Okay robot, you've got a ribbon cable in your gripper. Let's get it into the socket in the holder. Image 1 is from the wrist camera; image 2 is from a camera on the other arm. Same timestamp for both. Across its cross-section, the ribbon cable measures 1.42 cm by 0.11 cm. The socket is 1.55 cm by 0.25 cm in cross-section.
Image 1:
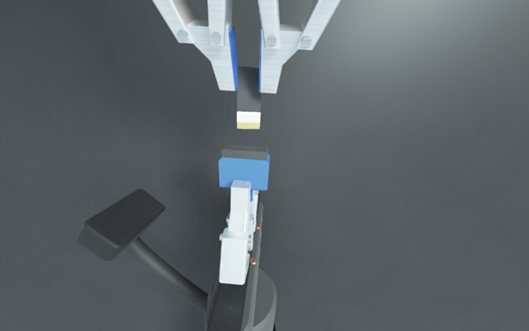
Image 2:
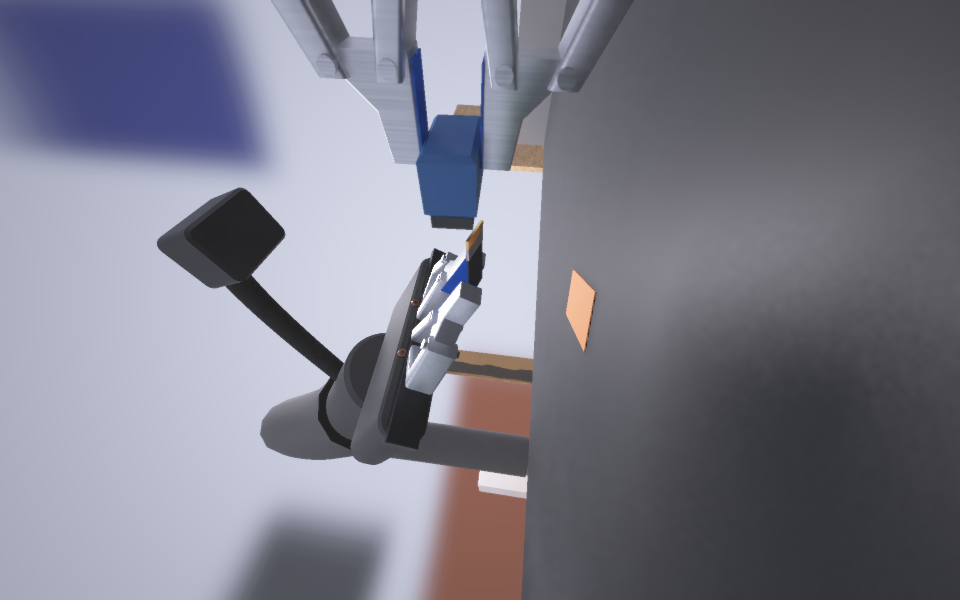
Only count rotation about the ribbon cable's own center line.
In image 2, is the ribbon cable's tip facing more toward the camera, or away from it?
Toward

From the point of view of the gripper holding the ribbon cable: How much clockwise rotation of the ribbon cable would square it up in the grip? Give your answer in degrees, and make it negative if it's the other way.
+19

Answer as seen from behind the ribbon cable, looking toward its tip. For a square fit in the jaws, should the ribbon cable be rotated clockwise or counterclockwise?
Clockwise

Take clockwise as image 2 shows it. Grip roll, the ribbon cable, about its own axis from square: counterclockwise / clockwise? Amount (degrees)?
Clockwise, 19°
